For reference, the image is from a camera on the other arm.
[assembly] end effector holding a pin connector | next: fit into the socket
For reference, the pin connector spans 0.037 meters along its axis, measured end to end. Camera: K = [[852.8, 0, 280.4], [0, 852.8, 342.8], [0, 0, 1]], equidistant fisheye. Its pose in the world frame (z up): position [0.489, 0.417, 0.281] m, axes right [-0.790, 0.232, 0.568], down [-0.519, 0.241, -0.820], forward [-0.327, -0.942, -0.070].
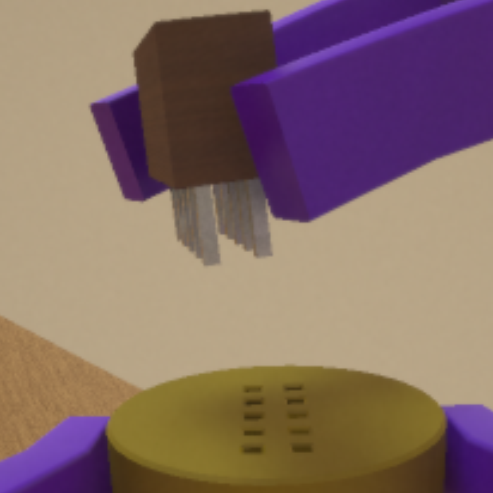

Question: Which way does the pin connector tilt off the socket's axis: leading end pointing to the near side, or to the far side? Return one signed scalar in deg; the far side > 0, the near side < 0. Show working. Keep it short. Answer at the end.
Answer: If it were straight, the pin connector would be seen about 82° from end-on
It's seen about 81° from end-on
Its tail end leans 82 - 81 = 1° to the near side, so its leading end points to the far side
So: 1
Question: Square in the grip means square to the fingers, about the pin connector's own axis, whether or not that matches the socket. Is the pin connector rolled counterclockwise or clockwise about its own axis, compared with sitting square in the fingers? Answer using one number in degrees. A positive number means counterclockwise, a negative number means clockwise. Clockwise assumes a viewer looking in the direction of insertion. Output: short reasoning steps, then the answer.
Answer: Across its leading end, its midline runs from (189, 251) to (249, 242)
Square in the fingers, that would run from (193, 252) to (245, 241)
So it's rolled about 21° clockwise
So: -21
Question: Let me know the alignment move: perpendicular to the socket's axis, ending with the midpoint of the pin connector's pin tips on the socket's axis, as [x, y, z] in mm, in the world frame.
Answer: [-6.8, 1.7, 5.1]
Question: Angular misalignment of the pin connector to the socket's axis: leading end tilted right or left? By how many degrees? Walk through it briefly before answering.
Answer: Leading end at (219, 246)
30 mm back along its center line: (197, 70)
If it were straight, that would be at (213, 69)
The difference has a component of 16.7 px left
At about 6.03 px/mm, that's 16.7 / 6.03 = 2.8 mm
Its tail end leans asin(2.8 / 30) = 5° that way, so its leading end points right
So: 5° right
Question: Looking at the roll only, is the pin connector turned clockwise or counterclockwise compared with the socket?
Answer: counterclockwise
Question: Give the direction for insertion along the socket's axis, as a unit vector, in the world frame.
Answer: [-0.60, 0.00, -0.80]
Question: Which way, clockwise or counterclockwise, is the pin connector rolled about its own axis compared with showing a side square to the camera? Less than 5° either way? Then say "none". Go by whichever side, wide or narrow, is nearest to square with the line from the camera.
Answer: counterclockwise
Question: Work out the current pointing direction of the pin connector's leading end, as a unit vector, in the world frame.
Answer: [-0.67, 0.01, -0.74]
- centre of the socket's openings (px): (275, 415)
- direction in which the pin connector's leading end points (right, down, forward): [0.12, 0.96, 0.27]
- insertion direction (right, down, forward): [0.02, 0.97, 0.25]
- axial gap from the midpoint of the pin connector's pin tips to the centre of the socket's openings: 30.5 mm
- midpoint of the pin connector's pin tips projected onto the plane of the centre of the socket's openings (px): (226, 416)
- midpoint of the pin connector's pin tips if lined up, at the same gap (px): (270, 245)
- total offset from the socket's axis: 8.7 mm
